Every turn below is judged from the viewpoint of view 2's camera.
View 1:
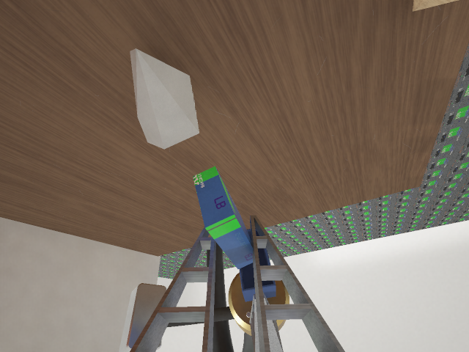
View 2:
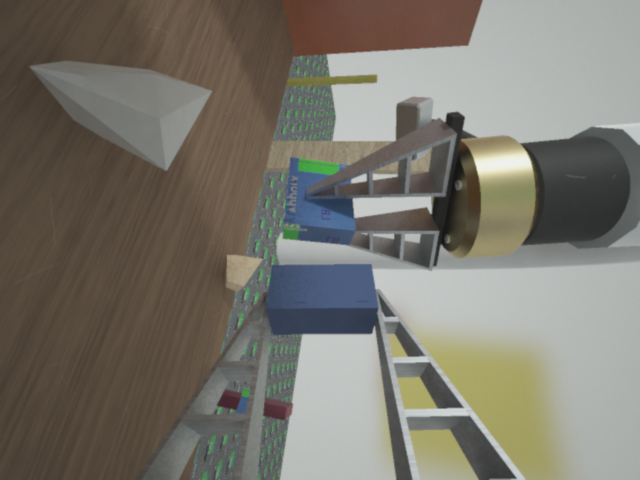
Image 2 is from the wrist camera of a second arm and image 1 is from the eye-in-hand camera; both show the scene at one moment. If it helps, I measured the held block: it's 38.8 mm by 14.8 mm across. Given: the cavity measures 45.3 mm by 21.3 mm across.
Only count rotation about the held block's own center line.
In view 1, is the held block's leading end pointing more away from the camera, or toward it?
away
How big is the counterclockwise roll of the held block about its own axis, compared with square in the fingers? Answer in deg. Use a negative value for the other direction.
-17
